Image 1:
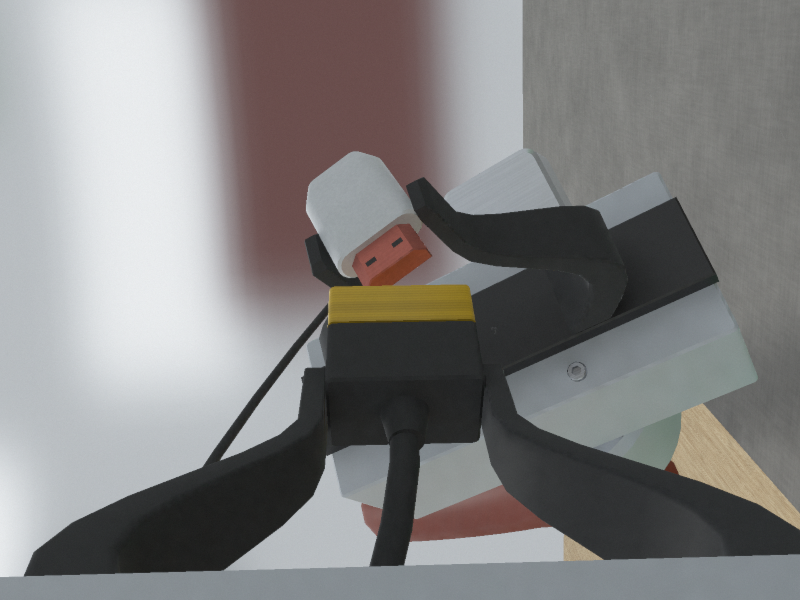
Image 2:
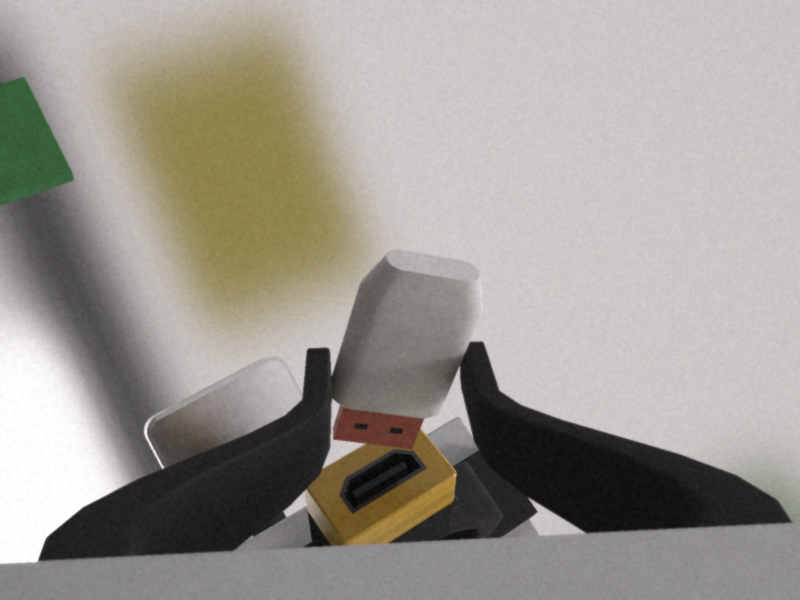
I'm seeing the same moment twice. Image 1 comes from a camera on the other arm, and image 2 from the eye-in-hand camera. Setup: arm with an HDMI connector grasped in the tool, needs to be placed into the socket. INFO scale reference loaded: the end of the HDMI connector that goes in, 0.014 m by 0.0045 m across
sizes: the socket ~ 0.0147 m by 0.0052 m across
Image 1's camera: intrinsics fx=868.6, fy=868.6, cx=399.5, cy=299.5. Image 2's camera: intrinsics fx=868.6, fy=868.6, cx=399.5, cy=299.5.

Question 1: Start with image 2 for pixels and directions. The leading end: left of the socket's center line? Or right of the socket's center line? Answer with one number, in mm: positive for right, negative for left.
-1.3
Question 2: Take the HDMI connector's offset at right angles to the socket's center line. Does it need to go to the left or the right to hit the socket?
right
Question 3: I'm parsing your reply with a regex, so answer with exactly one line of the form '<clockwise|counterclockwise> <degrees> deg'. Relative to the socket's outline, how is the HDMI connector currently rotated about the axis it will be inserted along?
clockwise 31 deg
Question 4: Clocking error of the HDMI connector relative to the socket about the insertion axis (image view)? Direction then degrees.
CW 31 deg
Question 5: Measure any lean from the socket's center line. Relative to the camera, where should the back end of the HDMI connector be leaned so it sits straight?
Toward the camera
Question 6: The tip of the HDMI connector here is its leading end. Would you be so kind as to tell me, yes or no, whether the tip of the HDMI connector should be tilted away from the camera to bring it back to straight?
Yes
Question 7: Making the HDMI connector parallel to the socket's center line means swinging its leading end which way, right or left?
Right
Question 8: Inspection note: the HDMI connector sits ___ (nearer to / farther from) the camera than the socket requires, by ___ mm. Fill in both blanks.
Farther from, 1.9 mm
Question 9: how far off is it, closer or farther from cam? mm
farther, 1.9 mm
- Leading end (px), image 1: x=397, y=271
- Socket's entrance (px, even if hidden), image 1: x=399, y=317
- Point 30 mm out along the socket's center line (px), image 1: x=393, y=226
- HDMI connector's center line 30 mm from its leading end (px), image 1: x=347, y=192
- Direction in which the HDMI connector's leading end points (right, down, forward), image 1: [0.36, 0.59, -0.72]
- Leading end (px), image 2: x=371, y=435
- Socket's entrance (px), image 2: x=380, y=476
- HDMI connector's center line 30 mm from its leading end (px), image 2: x=419, y=303
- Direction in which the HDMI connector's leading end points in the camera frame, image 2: [-0.26, 0.77, 0.58]
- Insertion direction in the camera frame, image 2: [-0.01, 0.66, 0.76]
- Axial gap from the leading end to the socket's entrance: 10.9 mm
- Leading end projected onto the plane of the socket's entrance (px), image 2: x=372, y=467
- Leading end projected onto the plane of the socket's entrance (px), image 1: x=399, y=307
